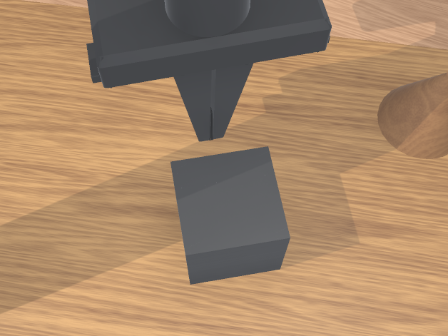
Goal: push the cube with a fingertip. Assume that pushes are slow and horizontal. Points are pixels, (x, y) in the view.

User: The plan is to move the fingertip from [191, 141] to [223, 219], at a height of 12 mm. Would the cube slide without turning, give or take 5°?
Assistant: Yes
